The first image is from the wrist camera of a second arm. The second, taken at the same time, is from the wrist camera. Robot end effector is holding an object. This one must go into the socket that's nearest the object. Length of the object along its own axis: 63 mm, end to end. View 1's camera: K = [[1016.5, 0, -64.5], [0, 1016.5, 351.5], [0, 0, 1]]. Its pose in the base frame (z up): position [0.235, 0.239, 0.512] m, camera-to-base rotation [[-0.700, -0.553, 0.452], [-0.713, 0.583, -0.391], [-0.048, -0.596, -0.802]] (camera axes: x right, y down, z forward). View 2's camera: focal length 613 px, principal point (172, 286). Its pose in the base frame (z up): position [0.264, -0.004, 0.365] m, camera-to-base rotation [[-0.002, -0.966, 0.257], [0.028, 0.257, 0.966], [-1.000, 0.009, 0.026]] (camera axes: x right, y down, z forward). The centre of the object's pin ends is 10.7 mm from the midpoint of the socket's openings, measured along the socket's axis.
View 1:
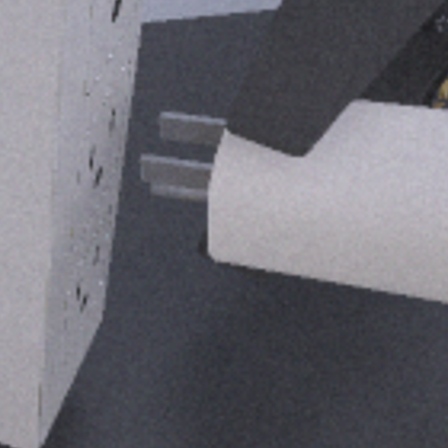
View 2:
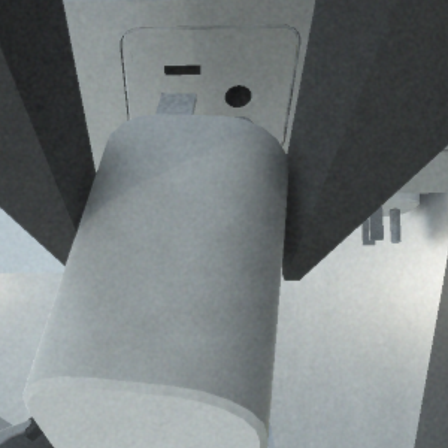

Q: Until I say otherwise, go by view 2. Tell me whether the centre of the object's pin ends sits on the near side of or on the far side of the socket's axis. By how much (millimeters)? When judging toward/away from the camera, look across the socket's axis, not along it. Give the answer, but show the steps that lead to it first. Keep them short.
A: View 2: tip at (209, 124), socket at (208, 97)
View 1: tip at (151, 163), socket at (100, 157)
Let g be the gap along the axis, d the offset away from view 2's camera, and s the offset to the right in view 2
s ≈ 0.0 mm
In view 2 it looks 4.8 mm out along the axis: 0.61 g + 0.79 d = 4.8
In view 1 it looks 10.8 mm out along the axis: 0.98 g - 0.14 d + 0.14 s = 10.8
Solving: g = 10.7 mm, d = -2.2 mm
=> 2.2 mm to the near side

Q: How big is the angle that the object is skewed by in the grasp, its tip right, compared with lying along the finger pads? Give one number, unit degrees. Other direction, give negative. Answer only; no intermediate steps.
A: 9

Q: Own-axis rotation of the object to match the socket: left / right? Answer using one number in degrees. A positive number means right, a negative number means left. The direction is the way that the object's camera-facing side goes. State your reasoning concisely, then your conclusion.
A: Across its tip, its midline runs from (166, 123) to (253, 125)
Matched to the socket, that would run from (166, 120) to (253, 128)
So it's rolled about 5° left
=> 5
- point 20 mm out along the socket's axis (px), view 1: (191, 182)
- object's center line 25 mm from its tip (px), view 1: (272, 181)
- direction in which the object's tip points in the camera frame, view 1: [-0.89, -0.22, 0.41]
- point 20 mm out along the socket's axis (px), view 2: (211, 168)
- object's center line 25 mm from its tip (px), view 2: (190, 224)
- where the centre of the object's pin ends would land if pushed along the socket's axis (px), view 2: (208, 87)
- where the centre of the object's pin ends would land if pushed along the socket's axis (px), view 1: (103, 150)
